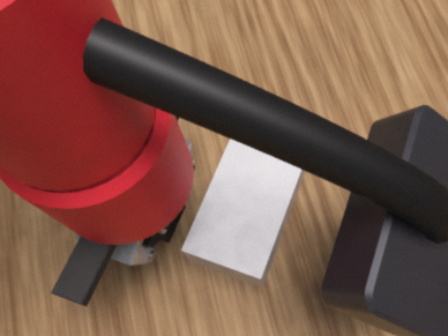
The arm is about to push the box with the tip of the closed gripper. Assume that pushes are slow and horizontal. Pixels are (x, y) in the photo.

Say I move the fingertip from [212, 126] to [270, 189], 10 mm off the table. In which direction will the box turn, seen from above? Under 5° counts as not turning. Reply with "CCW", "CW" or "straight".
CW
